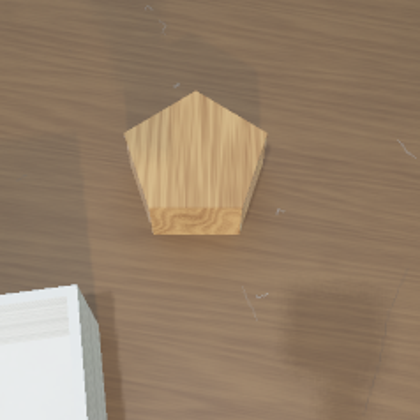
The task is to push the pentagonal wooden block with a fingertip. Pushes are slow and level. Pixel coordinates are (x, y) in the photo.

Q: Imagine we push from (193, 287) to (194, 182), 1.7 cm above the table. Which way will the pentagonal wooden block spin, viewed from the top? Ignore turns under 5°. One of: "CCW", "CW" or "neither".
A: neither

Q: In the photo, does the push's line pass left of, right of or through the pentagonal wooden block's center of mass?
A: Through it

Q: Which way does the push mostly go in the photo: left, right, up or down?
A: up
